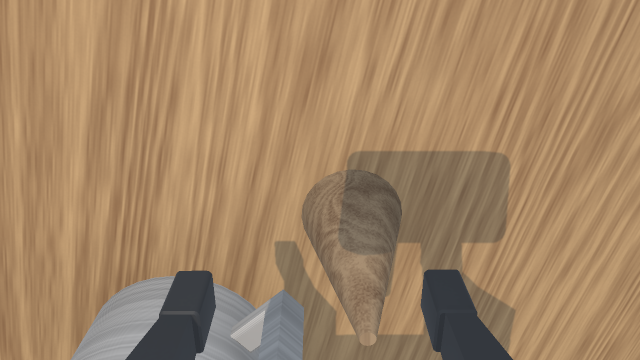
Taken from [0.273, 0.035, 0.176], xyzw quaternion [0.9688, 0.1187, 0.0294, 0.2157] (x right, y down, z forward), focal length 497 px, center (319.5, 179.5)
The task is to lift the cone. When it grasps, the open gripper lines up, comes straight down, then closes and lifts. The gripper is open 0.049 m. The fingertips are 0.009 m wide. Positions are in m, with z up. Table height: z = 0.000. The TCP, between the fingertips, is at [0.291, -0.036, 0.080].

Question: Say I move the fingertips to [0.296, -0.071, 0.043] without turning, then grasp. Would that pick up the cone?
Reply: No.

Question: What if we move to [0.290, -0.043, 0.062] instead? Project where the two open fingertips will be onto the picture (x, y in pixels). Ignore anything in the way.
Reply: [220, 265] and [398, 264]

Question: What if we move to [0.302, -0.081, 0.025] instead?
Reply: [254, 299] and [384, 298]

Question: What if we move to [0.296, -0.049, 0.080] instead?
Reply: [229, 334] and [426, 333]

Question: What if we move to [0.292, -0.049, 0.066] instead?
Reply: [223, 294] and [403, 293]
